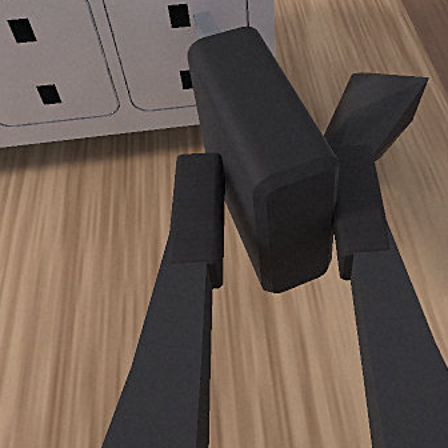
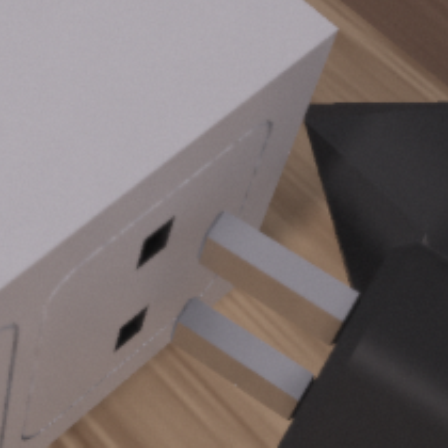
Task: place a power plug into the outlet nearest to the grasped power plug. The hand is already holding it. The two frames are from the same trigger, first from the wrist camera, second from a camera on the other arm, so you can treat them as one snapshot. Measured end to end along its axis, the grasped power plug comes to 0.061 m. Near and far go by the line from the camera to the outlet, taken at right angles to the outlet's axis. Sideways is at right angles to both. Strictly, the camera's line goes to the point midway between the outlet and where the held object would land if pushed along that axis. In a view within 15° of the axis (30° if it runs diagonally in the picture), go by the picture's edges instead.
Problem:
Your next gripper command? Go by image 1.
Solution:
Swing the power plug's tail end 14° left, pivoting on its tip. Move the power plug 5.7 mm left. Then guide it straight in.

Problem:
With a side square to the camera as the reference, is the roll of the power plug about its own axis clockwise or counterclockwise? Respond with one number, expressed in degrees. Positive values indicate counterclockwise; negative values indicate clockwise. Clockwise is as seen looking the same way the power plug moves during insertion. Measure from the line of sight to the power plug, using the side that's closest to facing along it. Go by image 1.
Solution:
-14
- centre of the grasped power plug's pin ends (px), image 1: (207, 54)
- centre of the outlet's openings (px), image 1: (185, 49)
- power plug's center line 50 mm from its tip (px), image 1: (279, 196)
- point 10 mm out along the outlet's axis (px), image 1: (186, 74)
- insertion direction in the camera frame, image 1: [-0.17, -0.72, 0.67]
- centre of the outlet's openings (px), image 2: (142, 288)
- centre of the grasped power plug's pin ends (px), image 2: (192, 278)
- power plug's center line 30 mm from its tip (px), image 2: (428, 429)
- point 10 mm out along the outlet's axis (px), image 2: (204, 351)
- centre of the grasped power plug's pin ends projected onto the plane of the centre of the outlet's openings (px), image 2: (176, 261)
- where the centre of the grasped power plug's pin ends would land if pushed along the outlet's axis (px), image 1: (206, 47)

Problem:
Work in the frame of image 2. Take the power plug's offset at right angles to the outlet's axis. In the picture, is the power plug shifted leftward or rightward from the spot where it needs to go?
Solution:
It's shifted rightward.

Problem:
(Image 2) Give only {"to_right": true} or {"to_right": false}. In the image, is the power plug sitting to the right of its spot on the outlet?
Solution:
{"to_right": true}
